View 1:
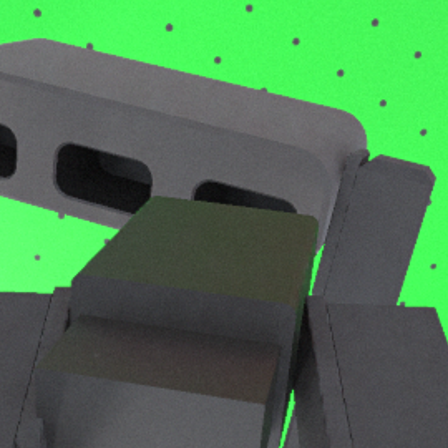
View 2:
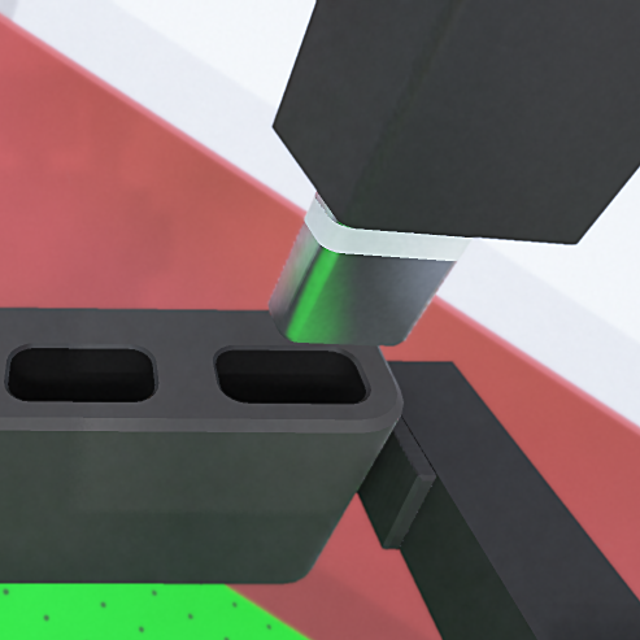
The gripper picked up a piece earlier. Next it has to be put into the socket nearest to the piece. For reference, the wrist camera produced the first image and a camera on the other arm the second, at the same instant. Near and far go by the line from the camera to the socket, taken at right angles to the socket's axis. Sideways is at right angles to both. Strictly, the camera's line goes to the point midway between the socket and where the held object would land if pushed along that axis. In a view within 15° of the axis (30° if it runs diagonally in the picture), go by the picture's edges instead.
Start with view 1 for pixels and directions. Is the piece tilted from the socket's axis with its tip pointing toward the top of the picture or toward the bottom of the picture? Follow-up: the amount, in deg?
0°

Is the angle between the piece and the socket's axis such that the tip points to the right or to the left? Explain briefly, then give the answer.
Tip at (246, 236)
50 mm back along its center line: (173, 382)
If it were straight, that would be at (115, 373)
The difference has a component of 56.9 px to the right
At about 8.91 px/mm, that's 56.9 / 8.91 = 6.4 mm
Its tail end leans asin(6.4 / 50) = 7° that way, so its tip points to the left
So: left

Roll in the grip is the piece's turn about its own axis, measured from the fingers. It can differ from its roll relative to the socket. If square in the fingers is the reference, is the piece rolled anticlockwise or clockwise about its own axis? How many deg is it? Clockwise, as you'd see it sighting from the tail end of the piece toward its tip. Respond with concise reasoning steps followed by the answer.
Across its tip, its midline runs from (200, 229) to (293, 242)
Square in the fingers, that would run from (200, 231) to (293, 240)
So it's rolled about 2° clockwise
So: 2° clockwise

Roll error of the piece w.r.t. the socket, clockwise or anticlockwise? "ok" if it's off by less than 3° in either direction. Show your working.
Across its tip, its midline runs from (200, 229) to (293, 242)
Matched to the socket, that would run from (201, 225) to (292, 246)
So it's rolled about 6° anticlockwise
So: anticlockwise

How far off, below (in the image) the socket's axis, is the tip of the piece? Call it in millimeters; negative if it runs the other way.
0.4
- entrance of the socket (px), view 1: (242, 218)
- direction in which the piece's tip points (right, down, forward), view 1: [0.19, -0.45, 0.87]
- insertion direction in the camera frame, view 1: [0.31, -0.43, 0.85]
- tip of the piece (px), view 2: (334, 324)
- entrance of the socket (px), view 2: (290, 373)
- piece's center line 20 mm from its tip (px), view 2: (424, 160)
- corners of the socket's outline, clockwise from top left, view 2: (213, 347), (350, 348), (373, 401), (224, 400)
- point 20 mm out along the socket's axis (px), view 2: (339, 233)
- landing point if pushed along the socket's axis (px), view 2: (315, 372)
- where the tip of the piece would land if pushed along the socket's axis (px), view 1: (260, 222)
